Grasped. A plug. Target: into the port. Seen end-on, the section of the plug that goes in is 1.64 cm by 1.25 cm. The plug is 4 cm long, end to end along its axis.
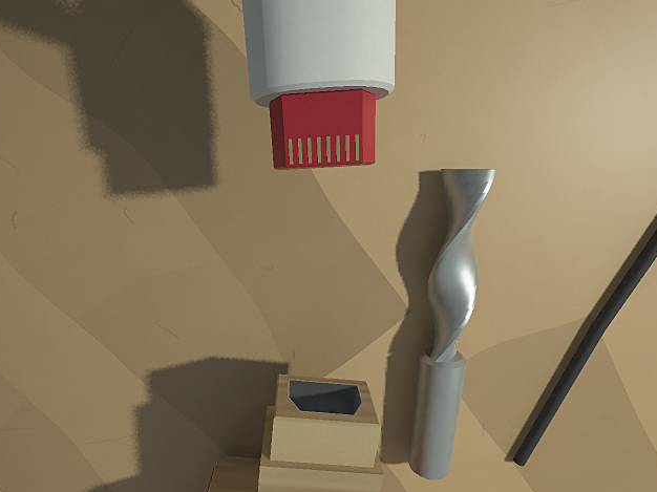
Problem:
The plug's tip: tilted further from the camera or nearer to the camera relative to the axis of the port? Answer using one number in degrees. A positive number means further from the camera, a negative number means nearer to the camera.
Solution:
-1
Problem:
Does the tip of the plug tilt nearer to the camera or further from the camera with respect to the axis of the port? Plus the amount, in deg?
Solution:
nearer, 1°
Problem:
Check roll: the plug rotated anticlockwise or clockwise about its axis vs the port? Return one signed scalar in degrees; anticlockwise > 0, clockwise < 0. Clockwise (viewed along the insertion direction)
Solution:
-3
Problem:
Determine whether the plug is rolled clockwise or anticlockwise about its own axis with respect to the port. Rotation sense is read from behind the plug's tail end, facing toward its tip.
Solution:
clockwise
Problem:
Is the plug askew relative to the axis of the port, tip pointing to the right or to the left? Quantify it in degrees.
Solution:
right, 9°
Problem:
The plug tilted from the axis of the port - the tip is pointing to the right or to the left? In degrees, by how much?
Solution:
right, 9°
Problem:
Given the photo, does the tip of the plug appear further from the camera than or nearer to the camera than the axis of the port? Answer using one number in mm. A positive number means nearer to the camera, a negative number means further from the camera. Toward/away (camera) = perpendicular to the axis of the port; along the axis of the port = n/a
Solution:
+9.9
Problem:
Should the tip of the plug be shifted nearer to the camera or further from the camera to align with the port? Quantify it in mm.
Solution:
further, 9.9 mm
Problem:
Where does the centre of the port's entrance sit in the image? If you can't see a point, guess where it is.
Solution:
x=325, y=397
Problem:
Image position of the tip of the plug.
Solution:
x=324, y=166
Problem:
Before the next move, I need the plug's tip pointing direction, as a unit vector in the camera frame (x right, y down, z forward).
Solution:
[0.05, 0.95, 0.32]
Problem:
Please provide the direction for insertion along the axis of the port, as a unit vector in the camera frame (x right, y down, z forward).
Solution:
[-0.10, 0.93, 0.35]
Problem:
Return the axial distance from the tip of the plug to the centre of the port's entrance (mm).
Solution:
49.3 mm
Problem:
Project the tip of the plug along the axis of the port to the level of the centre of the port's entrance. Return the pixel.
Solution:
x=296, y=418
